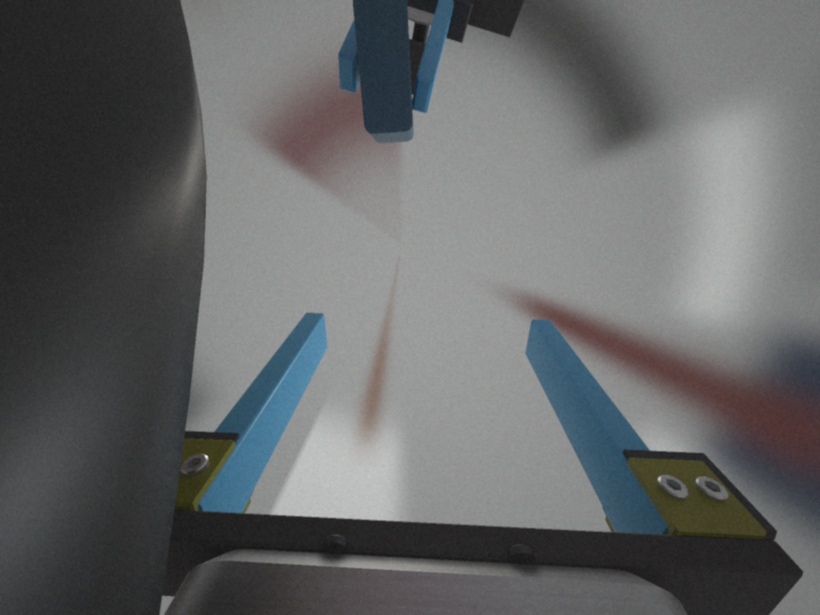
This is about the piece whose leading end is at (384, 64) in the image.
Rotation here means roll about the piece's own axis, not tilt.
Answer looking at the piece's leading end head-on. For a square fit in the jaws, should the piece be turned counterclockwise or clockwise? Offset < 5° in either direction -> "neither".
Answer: Clockwise

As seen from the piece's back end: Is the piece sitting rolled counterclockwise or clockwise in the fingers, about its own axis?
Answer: Clockwise

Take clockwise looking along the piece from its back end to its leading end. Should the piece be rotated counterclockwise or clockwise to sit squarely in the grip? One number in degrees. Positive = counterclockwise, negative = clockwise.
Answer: 17.5

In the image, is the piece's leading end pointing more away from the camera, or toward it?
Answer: Toward

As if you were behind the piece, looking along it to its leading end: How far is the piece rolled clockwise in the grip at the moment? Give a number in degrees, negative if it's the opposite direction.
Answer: 17.5
